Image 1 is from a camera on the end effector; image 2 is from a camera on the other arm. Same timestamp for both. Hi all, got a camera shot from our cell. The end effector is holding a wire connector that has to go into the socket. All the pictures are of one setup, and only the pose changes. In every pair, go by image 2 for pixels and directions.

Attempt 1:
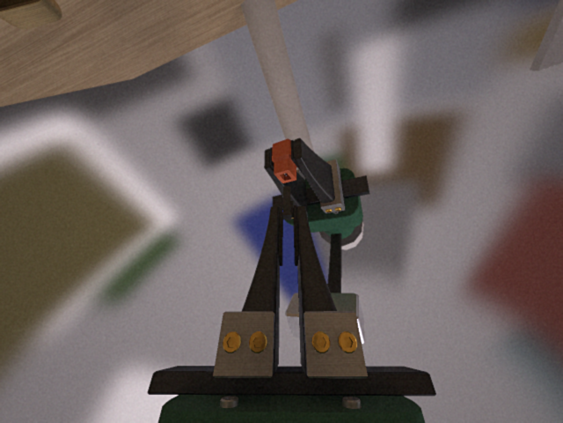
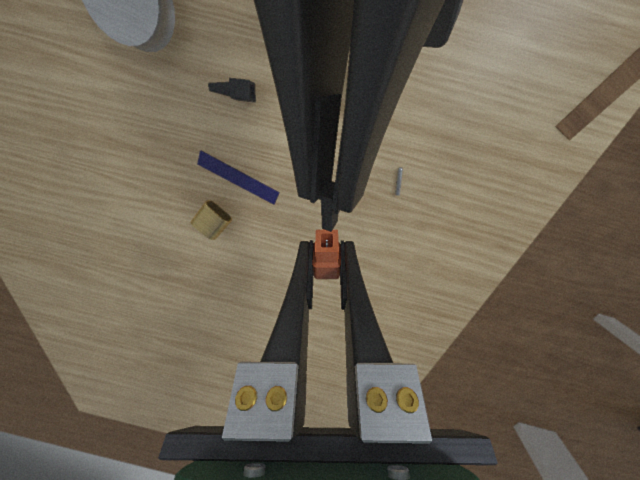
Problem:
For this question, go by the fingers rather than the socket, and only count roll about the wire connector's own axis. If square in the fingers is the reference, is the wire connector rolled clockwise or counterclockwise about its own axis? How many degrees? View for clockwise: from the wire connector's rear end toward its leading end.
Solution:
0°

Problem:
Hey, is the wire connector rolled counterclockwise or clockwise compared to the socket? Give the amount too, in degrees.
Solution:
Clockwise, 25°

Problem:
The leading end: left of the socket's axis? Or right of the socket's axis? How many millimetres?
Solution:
Right, 1 mm

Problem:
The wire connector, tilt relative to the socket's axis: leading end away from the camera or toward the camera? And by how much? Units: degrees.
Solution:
Away, 1°
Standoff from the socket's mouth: 9 mm

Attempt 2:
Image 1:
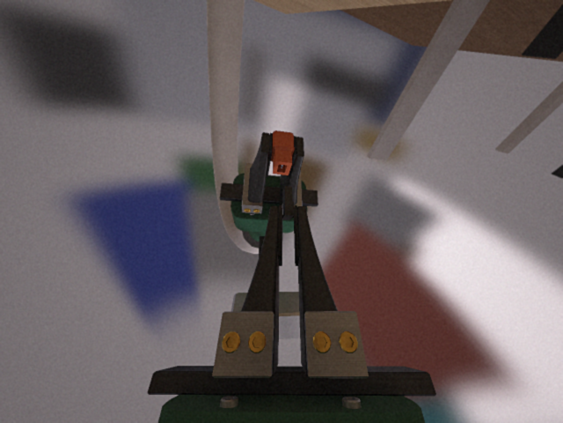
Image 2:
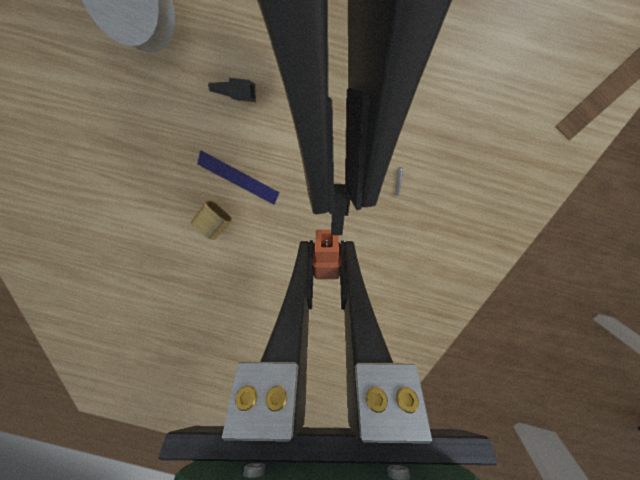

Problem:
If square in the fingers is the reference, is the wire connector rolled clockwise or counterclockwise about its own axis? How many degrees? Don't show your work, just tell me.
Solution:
Clockwise, 14°

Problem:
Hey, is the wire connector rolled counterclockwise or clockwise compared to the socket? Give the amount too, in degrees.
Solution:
Clockwise, 3°

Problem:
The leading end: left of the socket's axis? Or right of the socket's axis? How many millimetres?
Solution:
Right, 4 mm

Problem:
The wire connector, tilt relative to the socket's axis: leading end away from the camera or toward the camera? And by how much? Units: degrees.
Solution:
Away, 3°
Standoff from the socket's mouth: 12 mm

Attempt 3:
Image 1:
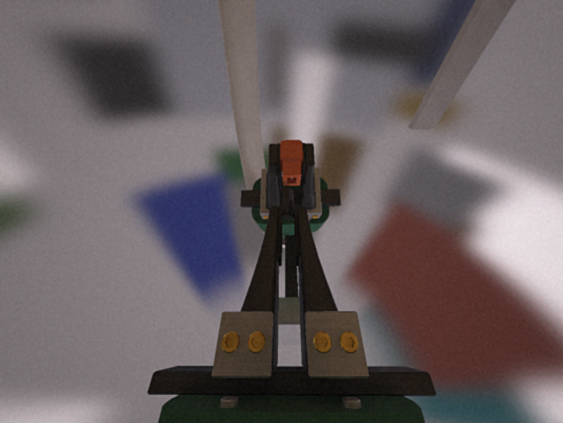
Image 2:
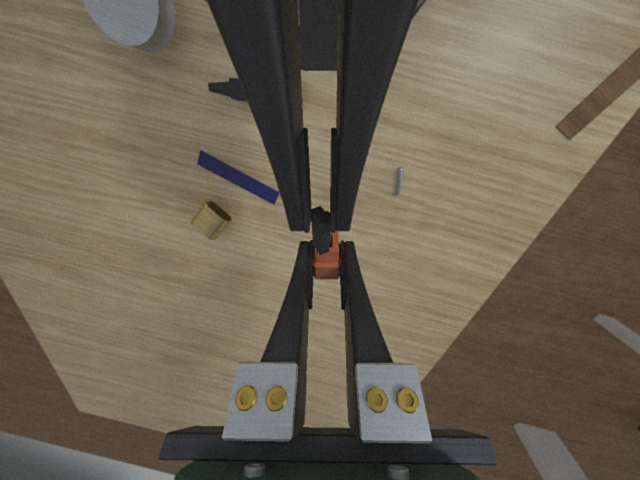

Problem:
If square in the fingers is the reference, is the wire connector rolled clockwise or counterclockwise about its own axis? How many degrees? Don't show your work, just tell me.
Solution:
Counterclockwise, 29°

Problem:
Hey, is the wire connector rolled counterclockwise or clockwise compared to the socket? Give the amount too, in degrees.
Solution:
Counterclockwise, 29°

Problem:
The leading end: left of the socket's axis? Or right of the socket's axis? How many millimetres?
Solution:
Left, 3 mm

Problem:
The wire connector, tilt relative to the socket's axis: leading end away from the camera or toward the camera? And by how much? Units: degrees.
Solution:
Toward, 3°
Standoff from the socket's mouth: 2 mm

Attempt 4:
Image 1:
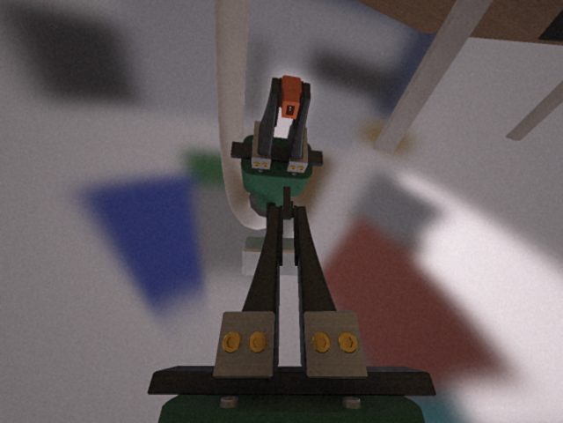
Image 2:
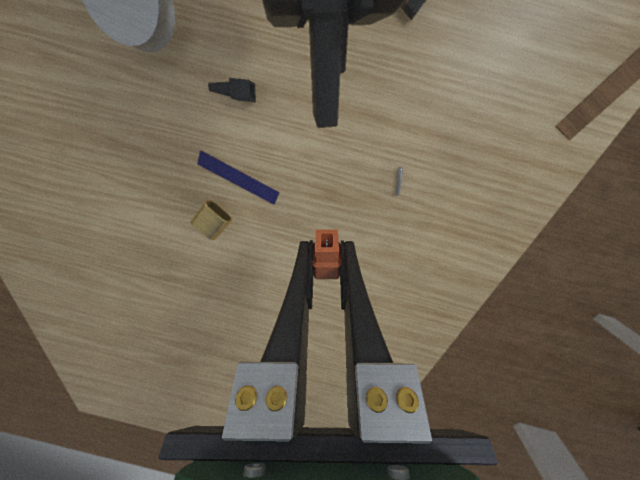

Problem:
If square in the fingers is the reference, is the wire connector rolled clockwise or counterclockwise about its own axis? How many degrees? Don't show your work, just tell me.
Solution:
0°

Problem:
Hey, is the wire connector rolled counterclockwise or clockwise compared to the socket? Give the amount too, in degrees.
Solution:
Counterclockwise, 10°

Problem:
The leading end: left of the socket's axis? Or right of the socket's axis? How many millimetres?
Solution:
Left, 1 mm

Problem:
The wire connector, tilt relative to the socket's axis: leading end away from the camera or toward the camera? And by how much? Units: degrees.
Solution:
Away, 1°
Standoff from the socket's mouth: 54 mm

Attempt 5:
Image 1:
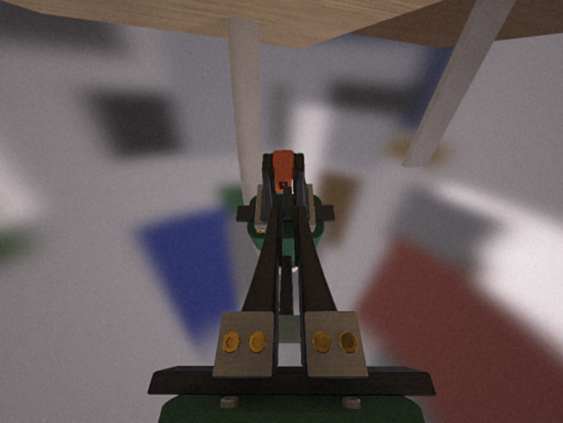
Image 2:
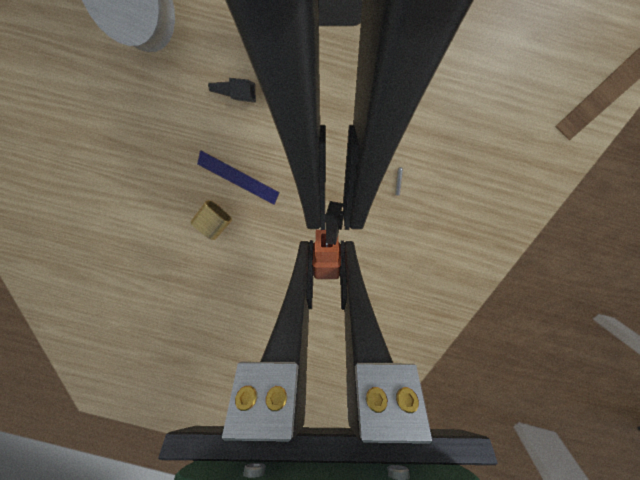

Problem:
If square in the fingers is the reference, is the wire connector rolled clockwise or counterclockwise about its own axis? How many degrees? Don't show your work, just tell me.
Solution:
Clockwise, 13°

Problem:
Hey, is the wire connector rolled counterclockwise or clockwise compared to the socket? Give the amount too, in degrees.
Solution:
Clockwise, 13°

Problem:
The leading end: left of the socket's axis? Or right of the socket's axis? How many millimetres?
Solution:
Right, 2 mm

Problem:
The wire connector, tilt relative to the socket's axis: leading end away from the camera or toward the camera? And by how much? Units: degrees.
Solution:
Away, 8°
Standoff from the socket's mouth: 2 mm

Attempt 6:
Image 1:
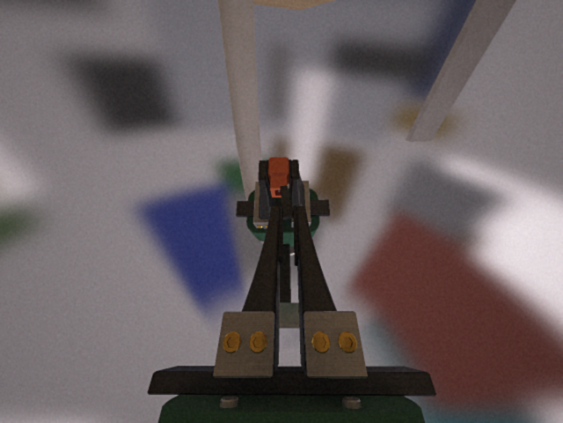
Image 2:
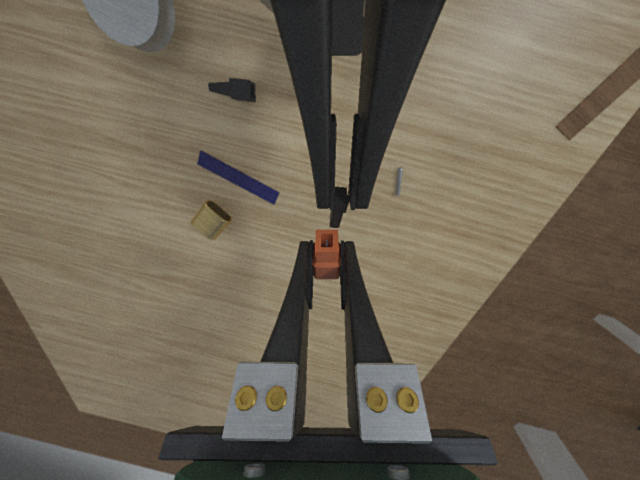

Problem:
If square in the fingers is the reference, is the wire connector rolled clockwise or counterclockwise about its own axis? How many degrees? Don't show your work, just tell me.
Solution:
0°

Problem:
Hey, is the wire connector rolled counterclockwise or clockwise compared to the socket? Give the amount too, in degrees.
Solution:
0°

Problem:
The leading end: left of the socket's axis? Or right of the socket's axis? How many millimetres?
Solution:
Right, 3 mm

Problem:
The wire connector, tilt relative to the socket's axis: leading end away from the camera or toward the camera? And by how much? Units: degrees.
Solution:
Away, 8°
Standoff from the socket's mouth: 2 mm
